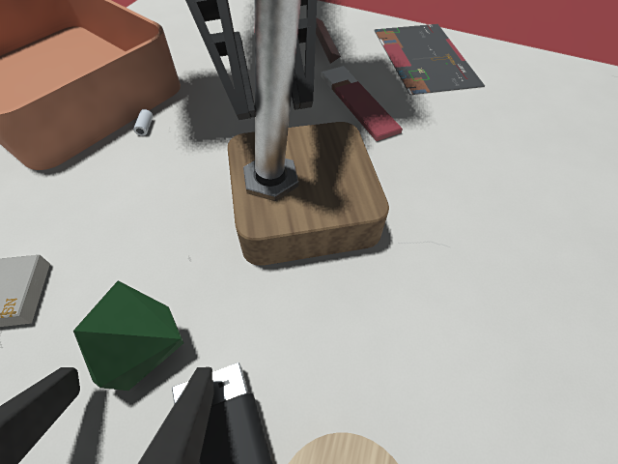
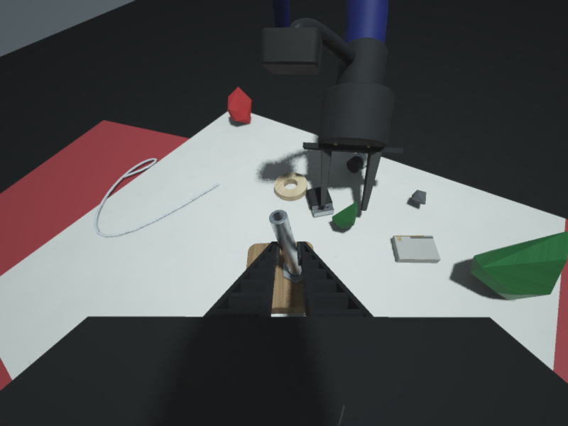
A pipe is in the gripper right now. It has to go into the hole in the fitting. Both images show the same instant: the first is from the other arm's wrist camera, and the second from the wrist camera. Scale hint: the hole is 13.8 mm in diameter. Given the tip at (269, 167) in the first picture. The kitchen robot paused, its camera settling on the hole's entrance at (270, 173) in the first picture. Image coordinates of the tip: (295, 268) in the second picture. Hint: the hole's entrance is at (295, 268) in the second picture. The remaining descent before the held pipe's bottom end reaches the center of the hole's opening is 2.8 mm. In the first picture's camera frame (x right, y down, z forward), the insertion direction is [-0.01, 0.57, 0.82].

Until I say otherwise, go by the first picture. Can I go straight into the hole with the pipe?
Not yet. Swing the pipe's top 6° left and 4° to the far side, pivoting on its tip. Shift the pipe 1.0 mm to the near side. Then push it straight in.

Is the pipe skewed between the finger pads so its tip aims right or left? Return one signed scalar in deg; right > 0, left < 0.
-10

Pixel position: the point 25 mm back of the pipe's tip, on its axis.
(271, 125)

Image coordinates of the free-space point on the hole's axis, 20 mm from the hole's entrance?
(266, 140)

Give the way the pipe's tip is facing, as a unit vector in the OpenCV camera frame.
[-0.12, 0.52, 0.84]

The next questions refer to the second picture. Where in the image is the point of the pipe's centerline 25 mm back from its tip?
(291, 255)

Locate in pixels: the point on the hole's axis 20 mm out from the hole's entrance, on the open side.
(294, 259)

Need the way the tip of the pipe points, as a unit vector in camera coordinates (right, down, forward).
[0.18, 0.62, 0.76]

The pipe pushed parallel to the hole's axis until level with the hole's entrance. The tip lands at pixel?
(295, 269)

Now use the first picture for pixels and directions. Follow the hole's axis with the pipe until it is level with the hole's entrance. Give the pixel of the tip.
(270, 172)

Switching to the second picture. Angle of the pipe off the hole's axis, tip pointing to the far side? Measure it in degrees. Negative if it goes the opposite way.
-5

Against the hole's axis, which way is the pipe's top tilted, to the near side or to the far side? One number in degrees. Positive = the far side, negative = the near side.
5
